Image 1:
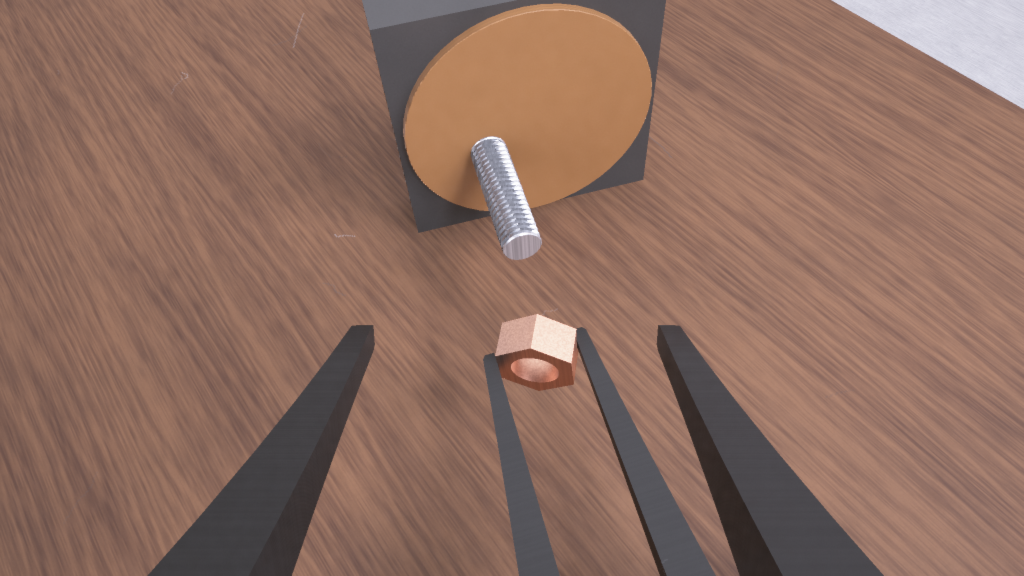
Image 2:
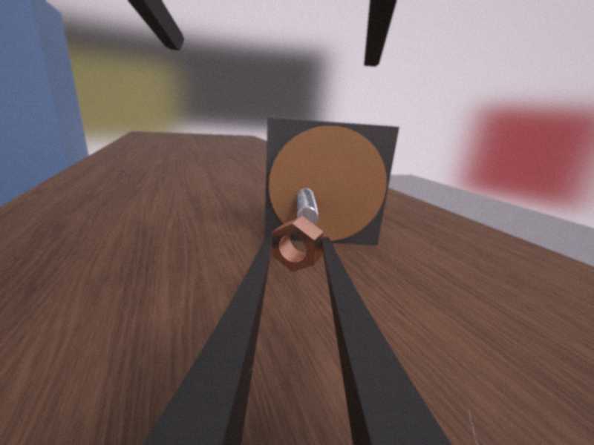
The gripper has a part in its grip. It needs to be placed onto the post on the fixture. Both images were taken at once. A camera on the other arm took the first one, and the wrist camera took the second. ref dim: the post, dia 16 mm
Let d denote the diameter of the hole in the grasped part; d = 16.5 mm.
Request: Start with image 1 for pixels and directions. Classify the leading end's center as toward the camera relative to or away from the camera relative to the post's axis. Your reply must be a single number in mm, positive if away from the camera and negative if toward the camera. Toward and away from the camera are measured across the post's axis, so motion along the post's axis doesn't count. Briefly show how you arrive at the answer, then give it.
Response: Image 1: leading end at (540, 336), post at (522, 247)
Image 2: leading end at (302, 239), post at (307, 217)
Let g be the gap along the axis, d the offset away from image 1's camera, and s the offset to the right in image 1
s ≈ -4.3 mm
In image 1 it looks 31.3 mm out along the axis: 0.8 g + 0.61 d + 0.01 s = 31.3
In image 2 it looks 12.9 mm out along the axis: 0.34 g + 0.94 d + 0.01 s = 12.9
Solving: g = 39.6 mm, d = -0.6 mm
Answer: -0.6
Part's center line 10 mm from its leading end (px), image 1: (536, 361)
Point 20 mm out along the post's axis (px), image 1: (537, 288)
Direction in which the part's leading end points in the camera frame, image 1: [0.17, -0.81, 0.56]
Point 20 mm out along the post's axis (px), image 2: (308, 227)
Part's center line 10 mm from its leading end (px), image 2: (295, 246)
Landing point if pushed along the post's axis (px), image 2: (301, 216)
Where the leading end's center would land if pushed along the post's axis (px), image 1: (511, 249)
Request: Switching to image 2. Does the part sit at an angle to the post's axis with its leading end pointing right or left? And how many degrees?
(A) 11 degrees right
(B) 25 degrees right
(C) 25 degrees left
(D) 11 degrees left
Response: B
